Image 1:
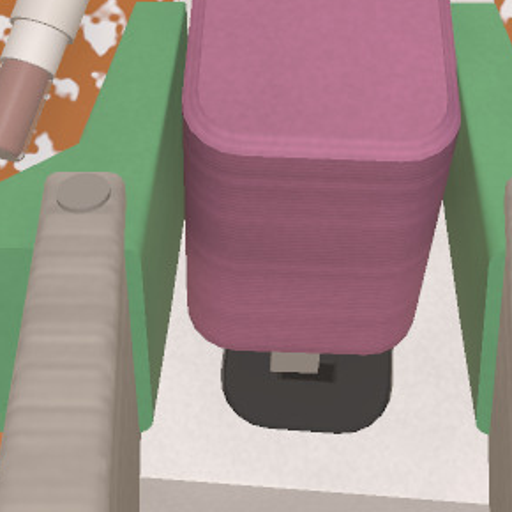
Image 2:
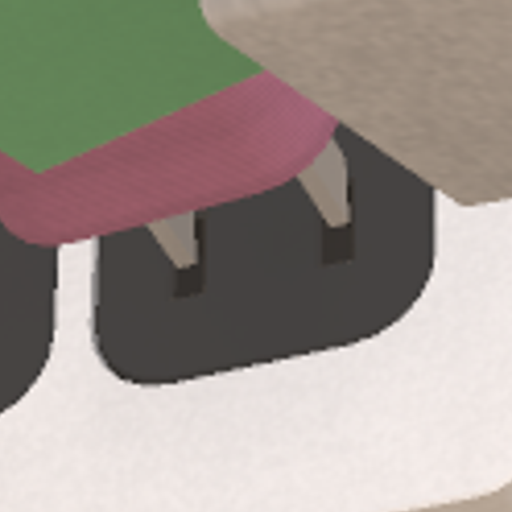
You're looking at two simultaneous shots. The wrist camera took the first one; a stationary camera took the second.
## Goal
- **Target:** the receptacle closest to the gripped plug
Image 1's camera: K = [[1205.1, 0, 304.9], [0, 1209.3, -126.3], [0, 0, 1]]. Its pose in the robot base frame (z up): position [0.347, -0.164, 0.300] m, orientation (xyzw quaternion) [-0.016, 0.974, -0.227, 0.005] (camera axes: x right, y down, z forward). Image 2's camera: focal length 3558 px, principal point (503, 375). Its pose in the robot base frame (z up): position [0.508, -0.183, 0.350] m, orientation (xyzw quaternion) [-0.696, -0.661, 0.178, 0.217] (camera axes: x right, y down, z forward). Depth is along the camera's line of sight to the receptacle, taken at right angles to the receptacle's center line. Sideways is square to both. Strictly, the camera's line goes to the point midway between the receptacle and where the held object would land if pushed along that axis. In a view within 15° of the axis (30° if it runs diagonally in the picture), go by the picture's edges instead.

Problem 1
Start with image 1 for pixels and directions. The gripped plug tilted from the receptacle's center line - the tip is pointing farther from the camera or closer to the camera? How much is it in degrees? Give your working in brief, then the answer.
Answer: If it were straight, the gripped plug would be seen about 28° from end-on
It's seen about 27° from end-on
Its back end leans 28 - 27 = 1° closer to the camera, so its tip points farther from the camera
Answer: farther, 1°

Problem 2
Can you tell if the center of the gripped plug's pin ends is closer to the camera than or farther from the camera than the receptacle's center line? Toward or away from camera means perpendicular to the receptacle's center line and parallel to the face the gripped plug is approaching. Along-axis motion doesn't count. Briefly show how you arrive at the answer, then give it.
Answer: Image 1: tip at (294, 322), receptacle at (310, 326)
Image 2: tip at (263, 216), receptacle at (261, 239)
Let g be the gap along the axis, d the offset away from image 1's camera, and s the offset to the right in image 1
s ≈ -2.2 mm
In image 1 it looks 0.3 mm out along the axis: 0.46 g + 0.89 d + 0.01 s = 0.3
In image 2 it looks 1.3 mm out along the axis: 0.66 g + 0.36 d + 0.66 s = 1.3
Solving: g = 5.5 mm, d = -2.5 mm
Answer: closer

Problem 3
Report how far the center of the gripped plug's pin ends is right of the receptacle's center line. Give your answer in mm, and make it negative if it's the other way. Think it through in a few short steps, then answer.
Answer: Tip at (294, 322), receptacle at (310, 326)
Gap along the axis ≈ 5.6 mm
Pushed straight in, it lands at (293, 342)
Its miss has a component of 15.4 px left
Scale that way ≈ 7.06 px/mm
Offset = 15.4 / 7.06 = 2.2 mm
Answer: -2.2

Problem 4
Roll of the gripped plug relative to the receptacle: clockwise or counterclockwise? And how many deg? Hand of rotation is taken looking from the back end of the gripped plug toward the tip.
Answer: counterclockwise, 3°

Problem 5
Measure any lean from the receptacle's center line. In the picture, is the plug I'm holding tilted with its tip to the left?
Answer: Yes

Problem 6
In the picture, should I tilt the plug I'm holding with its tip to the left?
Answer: No
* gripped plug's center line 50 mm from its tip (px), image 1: (316, 103)
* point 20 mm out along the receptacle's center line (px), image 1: (314, 250)
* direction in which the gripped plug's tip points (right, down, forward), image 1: [-0.05, 0.73, 0.68]
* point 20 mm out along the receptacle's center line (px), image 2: (157, 98)
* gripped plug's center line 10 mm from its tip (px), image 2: (213, 141)
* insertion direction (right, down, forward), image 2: [0.33, 0.50, 0.80]
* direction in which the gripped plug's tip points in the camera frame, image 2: [0.32, 0.53, 0.79]
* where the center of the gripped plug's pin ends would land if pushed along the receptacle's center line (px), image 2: (291, 254)
